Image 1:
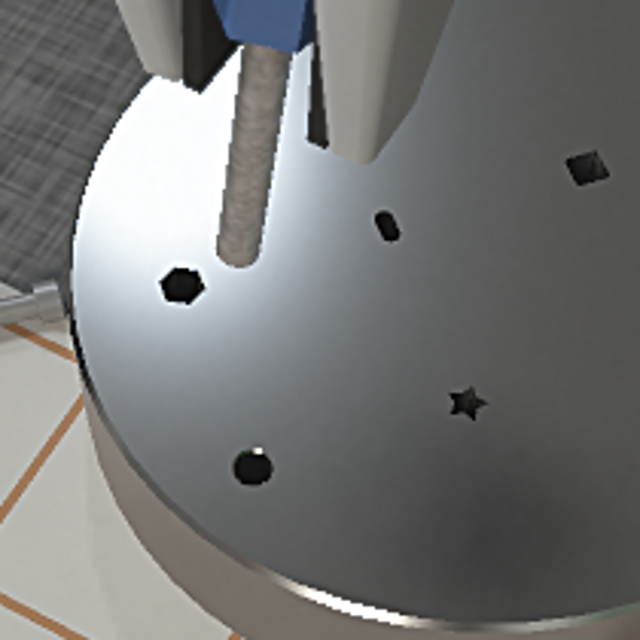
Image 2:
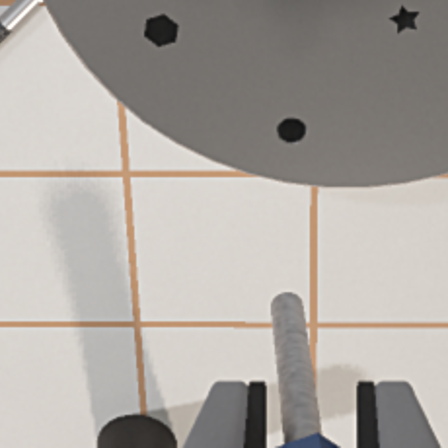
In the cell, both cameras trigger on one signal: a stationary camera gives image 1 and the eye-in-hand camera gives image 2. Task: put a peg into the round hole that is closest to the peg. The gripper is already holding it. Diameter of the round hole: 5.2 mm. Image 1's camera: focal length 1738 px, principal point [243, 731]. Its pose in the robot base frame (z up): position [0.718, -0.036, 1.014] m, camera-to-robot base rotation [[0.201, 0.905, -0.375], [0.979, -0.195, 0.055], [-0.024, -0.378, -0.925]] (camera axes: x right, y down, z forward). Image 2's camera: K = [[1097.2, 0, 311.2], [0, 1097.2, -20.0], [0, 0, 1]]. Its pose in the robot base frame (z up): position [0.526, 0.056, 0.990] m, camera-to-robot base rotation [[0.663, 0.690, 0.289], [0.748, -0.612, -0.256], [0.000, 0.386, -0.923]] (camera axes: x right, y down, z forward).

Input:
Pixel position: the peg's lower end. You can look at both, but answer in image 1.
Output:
[237, 249]

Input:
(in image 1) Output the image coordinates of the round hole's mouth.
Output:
[252, 467]

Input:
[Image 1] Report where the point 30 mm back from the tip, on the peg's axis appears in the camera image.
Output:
[269, 34]

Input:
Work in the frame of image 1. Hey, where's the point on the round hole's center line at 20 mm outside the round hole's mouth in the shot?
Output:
[249, 382]

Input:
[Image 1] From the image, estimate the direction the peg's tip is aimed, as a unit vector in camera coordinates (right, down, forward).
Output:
[-0.10, 0.40, 0.91]

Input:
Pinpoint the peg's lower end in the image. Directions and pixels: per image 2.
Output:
[286, 306]

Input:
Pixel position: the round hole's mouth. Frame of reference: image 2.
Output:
[291, 131]

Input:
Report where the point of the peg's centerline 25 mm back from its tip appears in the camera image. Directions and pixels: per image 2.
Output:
[301, 425]

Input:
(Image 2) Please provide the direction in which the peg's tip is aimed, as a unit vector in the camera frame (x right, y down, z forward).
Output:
[-0.09, -0.30, 0.95]

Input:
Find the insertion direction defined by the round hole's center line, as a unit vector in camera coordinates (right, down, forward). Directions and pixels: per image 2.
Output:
[0.00, -0.39, 0.92]

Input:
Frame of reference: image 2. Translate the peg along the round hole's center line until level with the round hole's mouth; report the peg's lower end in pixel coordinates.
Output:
[292, 138]

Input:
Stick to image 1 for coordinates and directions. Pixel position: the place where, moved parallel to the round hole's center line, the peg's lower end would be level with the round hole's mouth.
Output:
[247, 476]

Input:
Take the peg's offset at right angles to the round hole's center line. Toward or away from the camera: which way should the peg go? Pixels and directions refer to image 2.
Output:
Toward the camera

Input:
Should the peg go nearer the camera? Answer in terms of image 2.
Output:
Yes

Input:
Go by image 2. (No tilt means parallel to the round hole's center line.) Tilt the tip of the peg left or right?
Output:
Right

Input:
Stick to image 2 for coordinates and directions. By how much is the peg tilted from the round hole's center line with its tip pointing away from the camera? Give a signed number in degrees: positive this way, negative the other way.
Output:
5

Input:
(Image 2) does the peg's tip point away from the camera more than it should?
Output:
yes

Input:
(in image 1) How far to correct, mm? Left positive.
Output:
-0.8 mm

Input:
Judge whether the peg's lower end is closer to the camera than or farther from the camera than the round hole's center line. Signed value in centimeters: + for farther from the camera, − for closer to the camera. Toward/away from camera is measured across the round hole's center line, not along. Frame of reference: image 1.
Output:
-0.13

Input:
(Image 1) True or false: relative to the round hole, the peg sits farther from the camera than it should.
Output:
False
